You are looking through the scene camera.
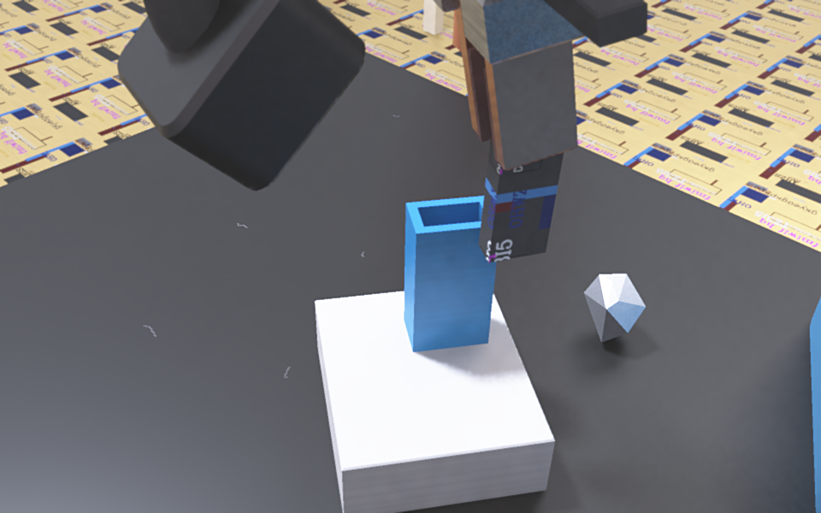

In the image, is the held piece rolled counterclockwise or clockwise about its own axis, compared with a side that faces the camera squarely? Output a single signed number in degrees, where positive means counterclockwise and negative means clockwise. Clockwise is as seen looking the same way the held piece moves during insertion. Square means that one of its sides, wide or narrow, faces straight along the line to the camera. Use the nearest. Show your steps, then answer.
Across its lower end, its midline runs from (483, 254) to (539, 244)
Square to the camera, that would run from (481, 245) to (542, 253)
So it's rolled about 27° counterclockwise
Answer: 27

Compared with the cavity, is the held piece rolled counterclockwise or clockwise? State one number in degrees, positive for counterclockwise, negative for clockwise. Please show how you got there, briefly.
Across its lower end, its midline runs from (483, 254) to (539, 244)
Matched to the cavity, that would run from (482, 252) to (541, 246)
So it's rolled about 6° counterclockwise
Answer: 6

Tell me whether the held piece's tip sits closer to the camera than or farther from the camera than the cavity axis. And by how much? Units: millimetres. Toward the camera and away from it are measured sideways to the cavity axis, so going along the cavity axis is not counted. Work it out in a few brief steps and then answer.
Lower end at (511, 249), cavity at (452, 214)
Gap along the axis ≈ 1.3 mm
Pushed straight in, it lands at (511, 253)
Its miss has a component of 34.4 px closer to the camera
Scale that way ≈ 2.05 px/mm
Offset = 34.4 / 2.05 = 16.8 mm
Answer: closer, 16.8 mm

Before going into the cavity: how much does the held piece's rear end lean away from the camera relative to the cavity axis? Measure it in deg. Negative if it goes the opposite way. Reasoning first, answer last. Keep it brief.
If it were straight, the held piece would be seen about 53° from end-on
It's seen about 50° from end-on
Its rear end leans 53 - 50 = 3° closer to the camera, so its lower end points farther from the camera
Answer: -3

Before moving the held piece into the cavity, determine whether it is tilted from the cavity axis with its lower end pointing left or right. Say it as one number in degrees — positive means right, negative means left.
-1
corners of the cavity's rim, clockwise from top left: (417, 207), (479, 201), (488, 220), (423, 226)
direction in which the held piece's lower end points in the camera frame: [-0.03, 0.75, 0.66]
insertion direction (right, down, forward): [-0.02, 0.79, 0.61]
